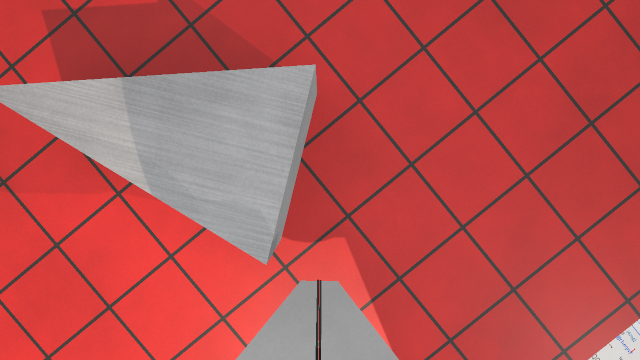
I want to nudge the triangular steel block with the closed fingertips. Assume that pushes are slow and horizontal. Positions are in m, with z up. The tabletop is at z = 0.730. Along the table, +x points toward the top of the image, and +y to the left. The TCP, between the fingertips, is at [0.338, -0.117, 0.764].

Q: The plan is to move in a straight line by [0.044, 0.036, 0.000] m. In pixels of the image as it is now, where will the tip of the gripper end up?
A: [215, 170]

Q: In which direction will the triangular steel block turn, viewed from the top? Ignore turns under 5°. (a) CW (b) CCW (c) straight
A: a
